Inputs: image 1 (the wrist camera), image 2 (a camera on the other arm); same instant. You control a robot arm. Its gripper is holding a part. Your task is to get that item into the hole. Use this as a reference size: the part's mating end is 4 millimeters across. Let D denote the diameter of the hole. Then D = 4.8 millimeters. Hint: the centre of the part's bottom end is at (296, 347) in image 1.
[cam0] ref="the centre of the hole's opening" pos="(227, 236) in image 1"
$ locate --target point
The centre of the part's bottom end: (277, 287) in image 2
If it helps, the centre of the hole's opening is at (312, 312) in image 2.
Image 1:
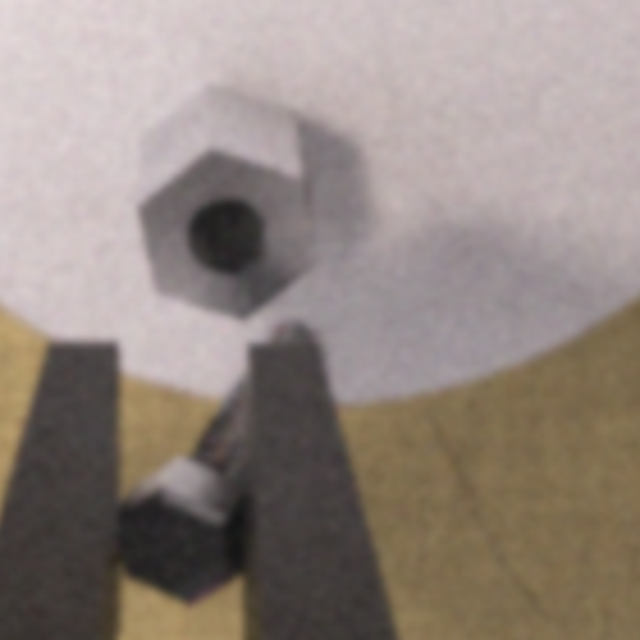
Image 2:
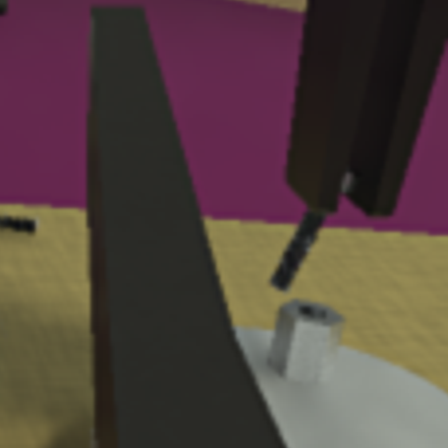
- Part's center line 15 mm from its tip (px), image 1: (223, 469)
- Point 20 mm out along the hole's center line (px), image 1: (232, 397)
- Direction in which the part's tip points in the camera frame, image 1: [0.34, -0.49, 0.81]
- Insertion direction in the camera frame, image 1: [0.04, -0.51, 0.86]
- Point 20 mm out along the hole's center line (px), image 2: (335, 201)
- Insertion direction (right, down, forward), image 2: [-0.14, 0.95, 0.29]
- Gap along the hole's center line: 1.6 mm
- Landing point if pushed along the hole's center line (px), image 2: (275, 295)
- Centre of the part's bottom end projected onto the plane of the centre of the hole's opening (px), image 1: (295, 336)
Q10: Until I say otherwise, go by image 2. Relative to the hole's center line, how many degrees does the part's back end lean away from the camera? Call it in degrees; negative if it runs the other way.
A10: +8
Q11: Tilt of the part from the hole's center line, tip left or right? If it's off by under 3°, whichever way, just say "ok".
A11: Left
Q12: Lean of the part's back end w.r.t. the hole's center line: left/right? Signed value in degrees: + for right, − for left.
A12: +15
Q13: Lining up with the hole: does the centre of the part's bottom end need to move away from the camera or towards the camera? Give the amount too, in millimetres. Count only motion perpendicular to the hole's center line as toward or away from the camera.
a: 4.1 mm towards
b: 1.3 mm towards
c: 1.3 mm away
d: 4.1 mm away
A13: a
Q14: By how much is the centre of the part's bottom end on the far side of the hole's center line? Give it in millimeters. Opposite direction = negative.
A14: +4.1
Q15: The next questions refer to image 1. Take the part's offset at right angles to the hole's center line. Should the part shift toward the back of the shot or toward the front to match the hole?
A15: Toward the front
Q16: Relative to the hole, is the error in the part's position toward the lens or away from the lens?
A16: Away from the lens
